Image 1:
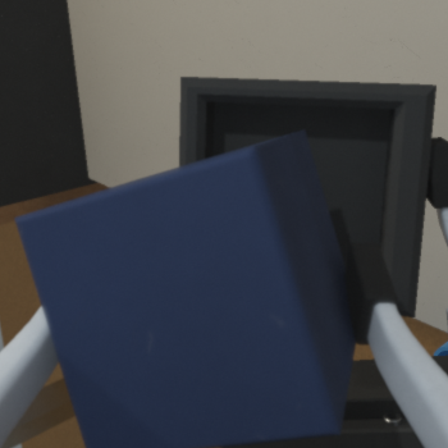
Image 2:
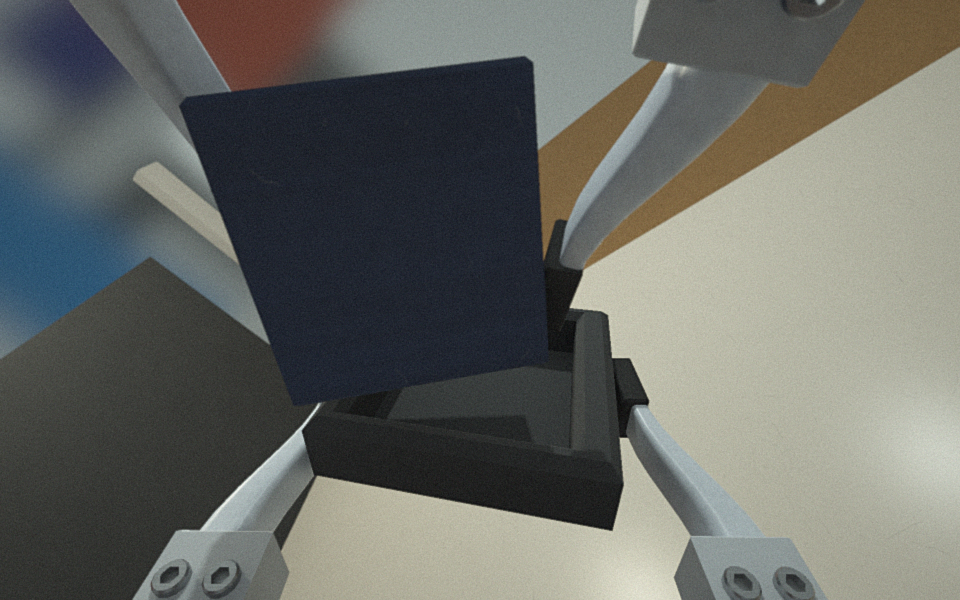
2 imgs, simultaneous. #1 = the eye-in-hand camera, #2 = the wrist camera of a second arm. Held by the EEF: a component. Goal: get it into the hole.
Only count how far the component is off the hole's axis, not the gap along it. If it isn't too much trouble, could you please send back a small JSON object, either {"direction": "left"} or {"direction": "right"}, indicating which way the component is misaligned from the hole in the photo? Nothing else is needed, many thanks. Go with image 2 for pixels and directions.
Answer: {"direction": "left"}
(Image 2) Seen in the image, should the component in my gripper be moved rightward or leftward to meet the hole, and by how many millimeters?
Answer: Rightward, 13 mm
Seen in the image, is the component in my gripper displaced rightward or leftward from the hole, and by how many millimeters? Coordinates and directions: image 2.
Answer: Leftward, 13 mm
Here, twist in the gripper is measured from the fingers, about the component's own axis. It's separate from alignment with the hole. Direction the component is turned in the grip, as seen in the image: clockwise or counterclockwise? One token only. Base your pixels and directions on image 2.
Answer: counterclockwise
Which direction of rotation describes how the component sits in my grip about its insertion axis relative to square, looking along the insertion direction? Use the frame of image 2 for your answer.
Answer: Counterclockwise
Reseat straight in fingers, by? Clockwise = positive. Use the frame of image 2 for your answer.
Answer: +19.0°
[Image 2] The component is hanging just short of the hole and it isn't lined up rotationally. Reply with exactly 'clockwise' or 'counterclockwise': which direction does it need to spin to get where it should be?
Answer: clockwise
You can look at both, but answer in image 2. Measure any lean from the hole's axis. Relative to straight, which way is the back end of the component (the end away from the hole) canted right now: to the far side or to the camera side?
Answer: Far side
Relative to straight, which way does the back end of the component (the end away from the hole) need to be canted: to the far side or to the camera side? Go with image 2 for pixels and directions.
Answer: Camera side
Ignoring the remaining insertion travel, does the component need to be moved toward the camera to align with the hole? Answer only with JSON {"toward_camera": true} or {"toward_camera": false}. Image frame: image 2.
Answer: {"toward_camera": false}
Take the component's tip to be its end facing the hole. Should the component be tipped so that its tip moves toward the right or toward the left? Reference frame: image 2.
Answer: Its tip should move toward the left.
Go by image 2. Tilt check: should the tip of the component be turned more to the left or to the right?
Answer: left
